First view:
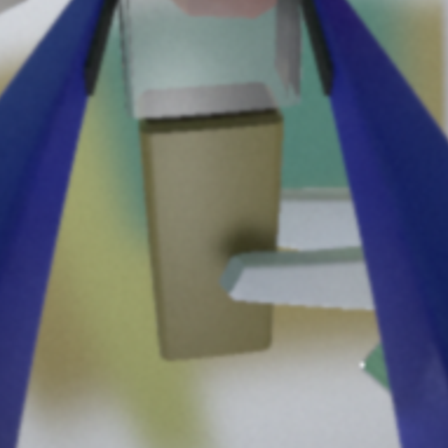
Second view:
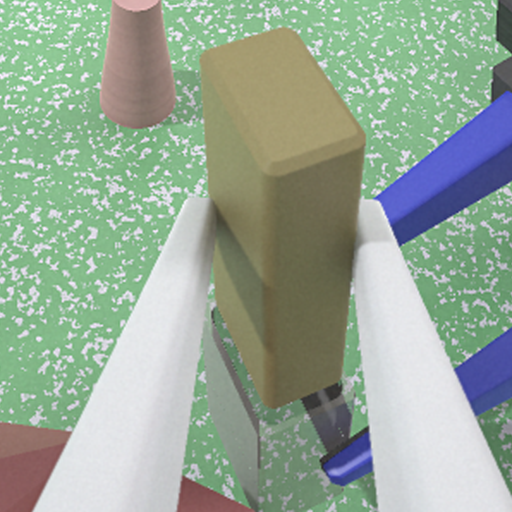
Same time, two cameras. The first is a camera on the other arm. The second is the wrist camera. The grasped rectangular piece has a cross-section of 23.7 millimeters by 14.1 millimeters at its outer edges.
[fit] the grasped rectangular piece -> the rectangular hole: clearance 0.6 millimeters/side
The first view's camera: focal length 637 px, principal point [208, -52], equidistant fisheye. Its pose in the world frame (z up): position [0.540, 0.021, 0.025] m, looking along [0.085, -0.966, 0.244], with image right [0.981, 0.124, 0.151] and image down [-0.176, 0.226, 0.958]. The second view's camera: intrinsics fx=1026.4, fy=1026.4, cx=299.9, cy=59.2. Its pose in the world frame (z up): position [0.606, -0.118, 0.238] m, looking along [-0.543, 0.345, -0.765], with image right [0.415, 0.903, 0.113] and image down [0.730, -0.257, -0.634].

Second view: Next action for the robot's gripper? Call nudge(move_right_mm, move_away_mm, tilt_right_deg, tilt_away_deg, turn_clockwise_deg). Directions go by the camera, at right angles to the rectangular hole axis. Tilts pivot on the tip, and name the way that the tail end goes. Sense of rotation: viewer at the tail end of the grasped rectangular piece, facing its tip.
nudge(-0.3, -0.3, 0, 0, 0)
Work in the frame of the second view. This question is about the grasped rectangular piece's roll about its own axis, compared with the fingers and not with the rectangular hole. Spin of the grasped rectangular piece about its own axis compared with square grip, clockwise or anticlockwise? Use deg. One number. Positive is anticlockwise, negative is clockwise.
25
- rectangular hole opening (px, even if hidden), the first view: [208, 86]
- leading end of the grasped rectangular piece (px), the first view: [208, 102]
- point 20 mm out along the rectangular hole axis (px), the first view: [210, 182]
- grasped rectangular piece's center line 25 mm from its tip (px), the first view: [210, 216]
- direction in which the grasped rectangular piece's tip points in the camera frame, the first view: [-0.02, -0.96, -0.27]
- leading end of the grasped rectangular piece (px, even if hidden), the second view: [277, 339]
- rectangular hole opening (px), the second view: [275, 348]
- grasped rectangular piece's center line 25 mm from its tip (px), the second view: [278, 252]
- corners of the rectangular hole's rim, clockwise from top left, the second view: [206, 307], [285, 276], [348, 393], [263, 430]
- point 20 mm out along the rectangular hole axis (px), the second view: [275, 283]
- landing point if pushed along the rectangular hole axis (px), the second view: [276, 347]
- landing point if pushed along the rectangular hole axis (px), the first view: [207, 87]
